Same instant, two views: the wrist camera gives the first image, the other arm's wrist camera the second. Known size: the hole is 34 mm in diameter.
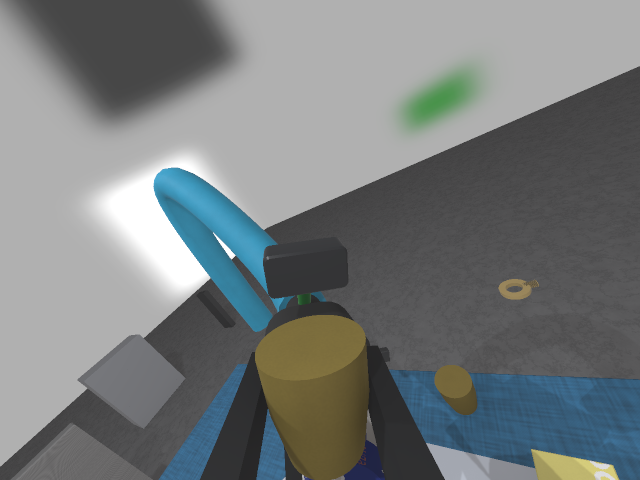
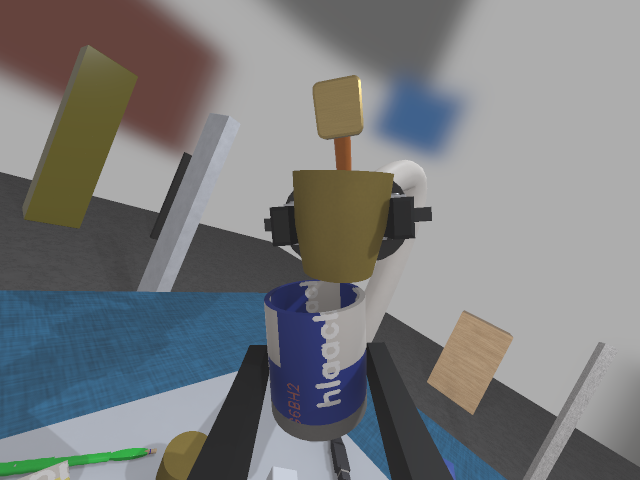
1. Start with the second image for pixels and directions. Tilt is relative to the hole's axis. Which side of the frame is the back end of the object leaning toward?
Right

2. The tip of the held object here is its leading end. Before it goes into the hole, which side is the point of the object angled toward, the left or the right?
It's angled toward the left.

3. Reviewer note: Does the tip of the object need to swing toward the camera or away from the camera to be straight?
The tip needs to swing 5° toward the camera.

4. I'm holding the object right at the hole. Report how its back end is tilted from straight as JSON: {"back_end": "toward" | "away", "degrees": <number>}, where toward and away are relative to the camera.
{"back_end": "toward", "degrees": 5}

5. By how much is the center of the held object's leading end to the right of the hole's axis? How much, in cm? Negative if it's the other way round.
0.91

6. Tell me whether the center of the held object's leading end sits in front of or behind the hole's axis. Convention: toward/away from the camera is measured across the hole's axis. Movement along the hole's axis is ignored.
behind

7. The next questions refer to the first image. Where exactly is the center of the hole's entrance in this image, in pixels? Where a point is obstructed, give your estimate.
(350, 440)

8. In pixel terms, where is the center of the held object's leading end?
(326, 437)

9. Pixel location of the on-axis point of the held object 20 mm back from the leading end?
(317, 385)

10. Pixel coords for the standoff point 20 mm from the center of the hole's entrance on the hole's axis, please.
(348, 395)

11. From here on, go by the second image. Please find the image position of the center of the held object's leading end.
(337, 269)

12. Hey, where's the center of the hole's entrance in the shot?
(314, 293)

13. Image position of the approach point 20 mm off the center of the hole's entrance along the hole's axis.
(312, 241)

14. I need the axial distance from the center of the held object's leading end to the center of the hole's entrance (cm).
0.83

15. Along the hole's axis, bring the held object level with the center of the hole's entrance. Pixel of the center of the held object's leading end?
(338, 290)

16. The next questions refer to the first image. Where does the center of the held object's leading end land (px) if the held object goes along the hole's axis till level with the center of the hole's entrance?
(327, 455)

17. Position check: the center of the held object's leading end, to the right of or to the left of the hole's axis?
left

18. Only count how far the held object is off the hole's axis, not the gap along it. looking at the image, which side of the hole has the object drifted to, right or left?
left

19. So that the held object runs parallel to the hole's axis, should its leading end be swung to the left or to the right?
left

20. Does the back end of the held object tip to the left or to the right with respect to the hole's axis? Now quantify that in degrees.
5° left
